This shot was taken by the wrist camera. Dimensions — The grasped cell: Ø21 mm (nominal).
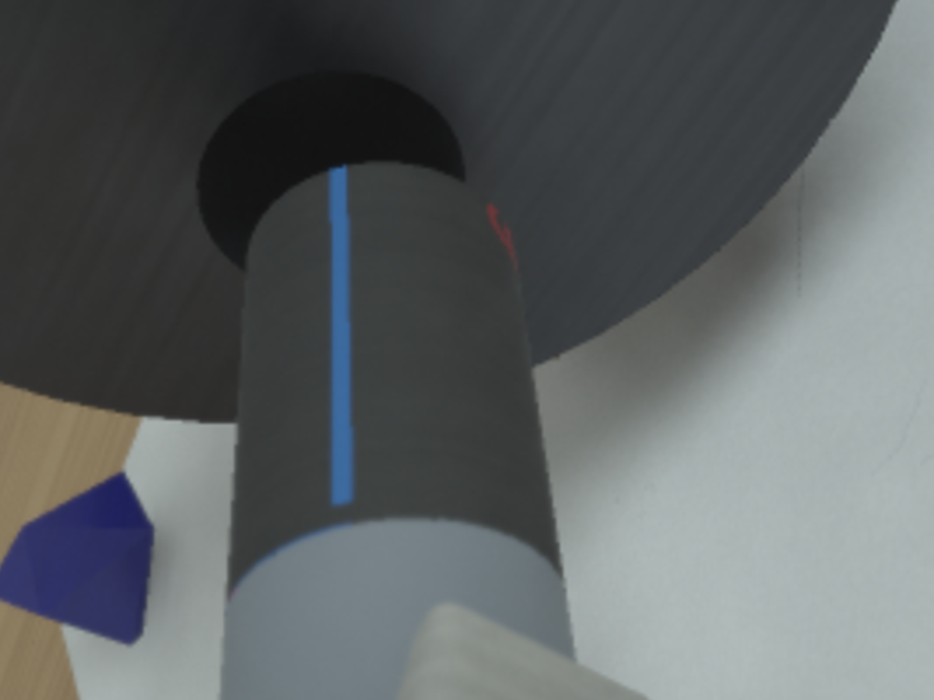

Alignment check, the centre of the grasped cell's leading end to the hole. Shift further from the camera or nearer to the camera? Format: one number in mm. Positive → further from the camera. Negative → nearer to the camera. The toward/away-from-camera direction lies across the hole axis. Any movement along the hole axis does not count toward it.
-2.8
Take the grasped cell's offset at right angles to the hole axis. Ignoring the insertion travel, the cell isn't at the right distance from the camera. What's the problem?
It's too far from the camera.
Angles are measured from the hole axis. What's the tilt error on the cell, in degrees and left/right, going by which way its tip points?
8° right
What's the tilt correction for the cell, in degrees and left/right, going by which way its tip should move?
8° left
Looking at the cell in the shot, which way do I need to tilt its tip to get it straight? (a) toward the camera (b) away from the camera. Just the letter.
b
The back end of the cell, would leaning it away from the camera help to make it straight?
No
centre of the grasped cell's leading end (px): [383, 265]
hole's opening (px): [334, 189]
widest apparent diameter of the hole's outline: 269 px
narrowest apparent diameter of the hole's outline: 222 px
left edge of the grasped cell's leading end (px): [251, 283]
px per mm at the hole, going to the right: 12.4
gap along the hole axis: 7.7 mm
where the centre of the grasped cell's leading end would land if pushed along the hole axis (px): [369, 210]
